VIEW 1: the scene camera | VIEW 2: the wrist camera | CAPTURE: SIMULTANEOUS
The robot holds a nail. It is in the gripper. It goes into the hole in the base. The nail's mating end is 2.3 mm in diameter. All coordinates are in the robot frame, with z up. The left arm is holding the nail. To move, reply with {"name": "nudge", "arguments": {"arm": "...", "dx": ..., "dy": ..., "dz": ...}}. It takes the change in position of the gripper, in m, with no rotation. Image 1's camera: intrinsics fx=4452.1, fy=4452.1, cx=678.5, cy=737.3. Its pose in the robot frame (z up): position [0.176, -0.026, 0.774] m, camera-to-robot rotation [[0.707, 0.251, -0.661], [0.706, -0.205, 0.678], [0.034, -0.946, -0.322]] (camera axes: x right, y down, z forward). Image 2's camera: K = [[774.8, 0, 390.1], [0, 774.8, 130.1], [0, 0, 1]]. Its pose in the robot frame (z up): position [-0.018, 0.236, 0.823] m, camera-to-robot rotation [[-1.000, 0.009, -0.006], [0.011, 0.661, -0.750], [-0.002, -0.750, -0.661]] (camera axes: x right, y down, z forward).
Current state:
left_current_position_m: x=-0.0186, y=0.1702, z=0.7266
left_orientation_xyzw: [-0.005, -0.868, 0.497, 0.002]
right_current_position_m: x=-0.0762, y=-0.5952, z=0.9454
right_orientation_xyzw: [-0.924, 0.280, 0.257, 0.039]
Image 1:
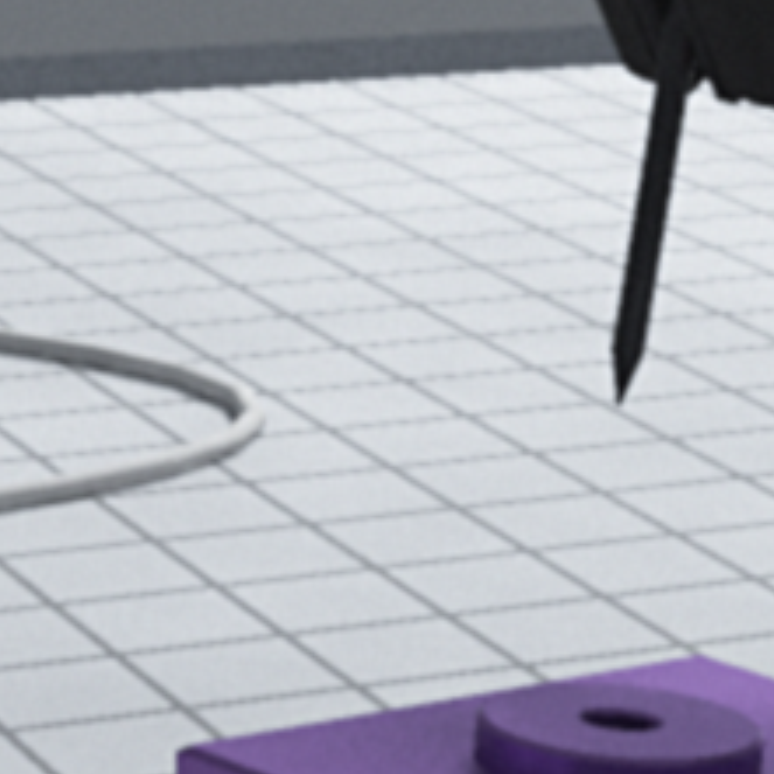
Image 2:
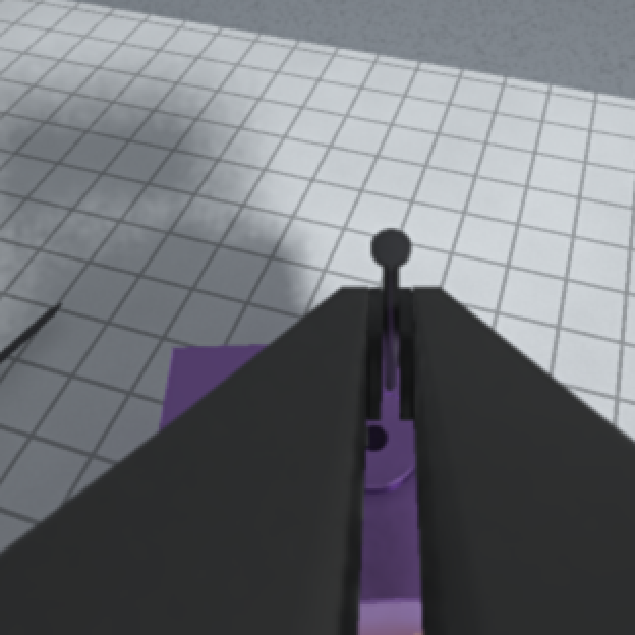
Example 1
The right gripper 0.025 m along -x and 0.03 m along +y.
{"name": "nudge", "arguments": {"arm": "right", "dx": -0.0250, "dy": 0.0300, "dz": 0.0000}}
